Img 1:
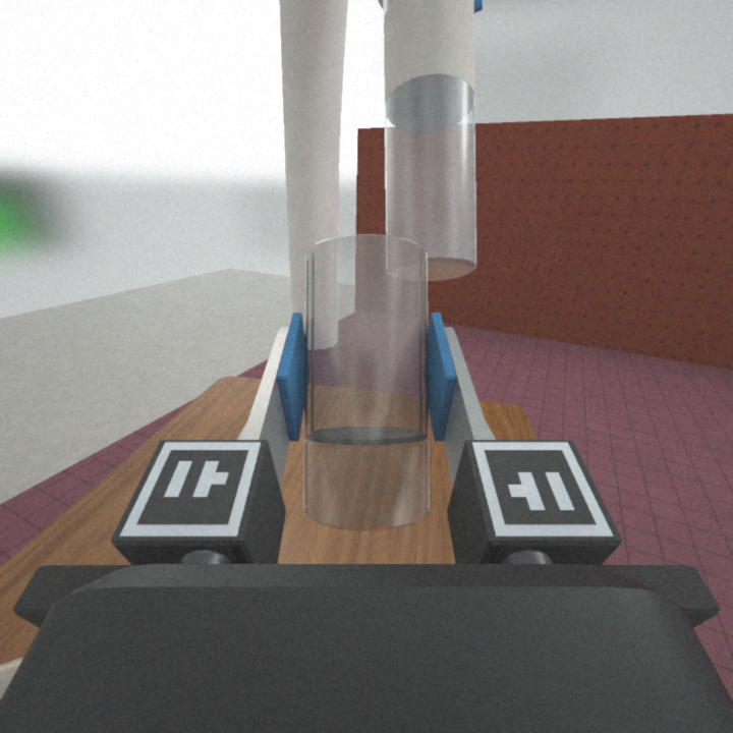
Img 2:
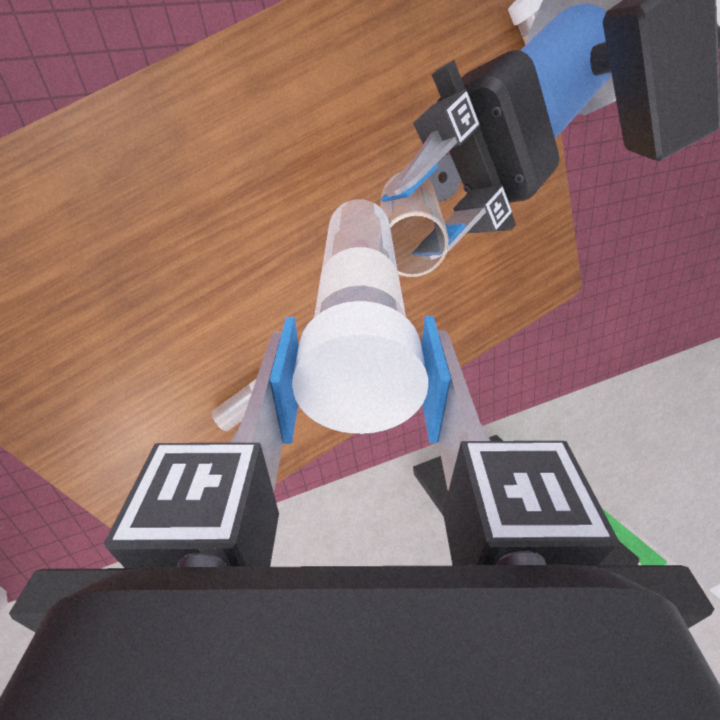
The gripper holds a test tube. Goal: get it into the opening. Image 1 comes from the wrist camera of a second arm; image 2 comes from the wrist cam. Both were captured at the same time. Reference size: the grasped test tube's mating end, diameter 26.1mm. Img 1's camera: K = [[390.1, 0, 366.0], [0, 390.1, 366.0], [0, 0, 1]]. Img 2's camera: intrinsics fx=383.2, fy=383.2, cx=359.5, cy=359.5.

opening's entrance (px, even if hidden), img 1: [366, 257]
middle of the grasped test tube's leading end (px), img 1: [430, 272]
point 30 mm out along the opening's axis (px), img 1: [366, 142]
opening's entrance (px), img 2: [413, 246]
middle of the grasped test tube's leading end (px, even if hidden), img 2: [359, 230]
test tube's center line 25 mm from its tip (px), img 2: [359, 254]
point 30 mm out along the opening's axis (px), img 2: [418, 279]
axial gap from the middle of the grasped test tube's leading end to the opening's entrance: 0.8 mm
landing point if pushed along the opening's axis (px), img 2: [359, 229]
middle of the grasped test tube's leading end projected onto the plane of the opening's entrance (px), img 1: [430, 275]
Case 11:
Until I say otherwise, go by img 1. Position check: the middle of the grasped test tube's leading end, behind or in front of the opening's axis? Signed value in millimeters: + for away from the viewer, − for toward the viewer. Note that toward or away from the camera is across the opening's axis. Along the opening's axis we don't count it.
18.1
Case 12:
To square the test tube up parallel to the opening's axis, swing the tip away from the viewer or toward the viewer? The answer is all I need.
toward
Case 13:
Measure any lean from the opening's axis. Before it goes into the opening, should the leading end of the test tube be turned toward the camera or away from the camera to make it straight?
toward
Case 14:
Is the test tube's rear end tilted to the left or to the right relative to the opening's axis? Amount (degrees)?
0 deg
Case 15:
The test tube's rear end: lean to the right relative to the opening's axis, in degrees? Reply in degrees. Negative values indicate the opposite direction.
0
